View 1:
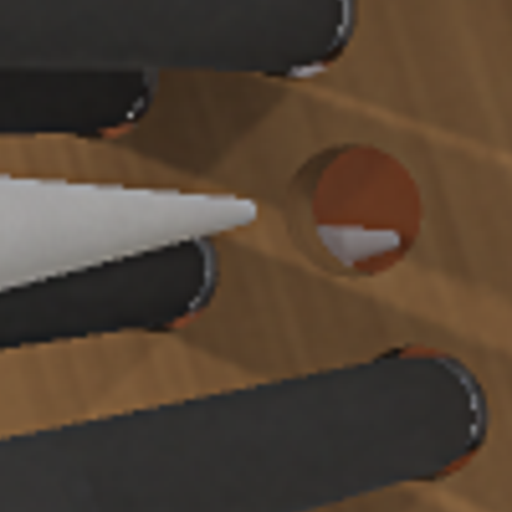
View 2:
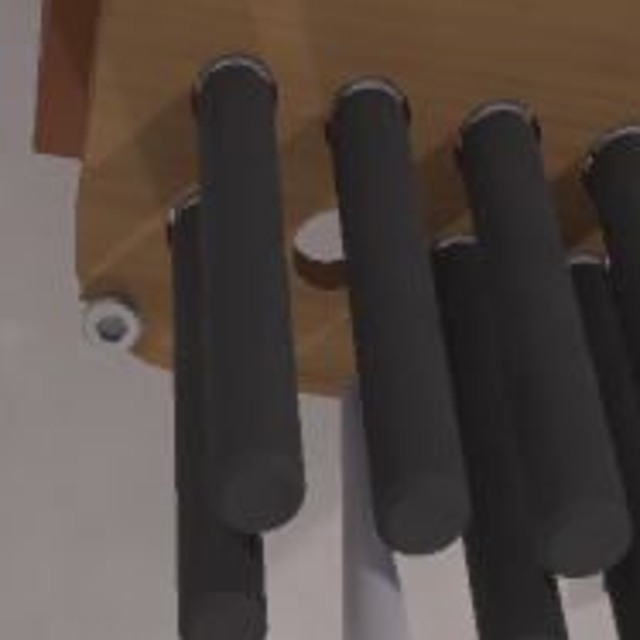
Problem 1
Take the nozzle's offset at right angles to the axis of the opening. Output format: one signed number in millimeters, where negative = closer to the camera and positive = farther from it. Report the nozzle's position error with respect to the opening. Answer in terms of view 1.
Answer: -0.8
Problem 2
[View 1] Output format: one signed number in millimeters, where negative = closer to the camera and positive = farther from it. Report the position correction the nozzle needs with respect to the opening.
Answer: 0.8
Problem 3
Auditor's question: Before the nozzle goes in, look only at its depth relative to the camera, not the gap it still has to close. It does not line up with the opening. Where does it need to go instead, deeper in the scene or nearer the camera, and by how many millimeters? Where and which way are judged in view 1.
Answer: Deeper in the scene, 0.8 mm
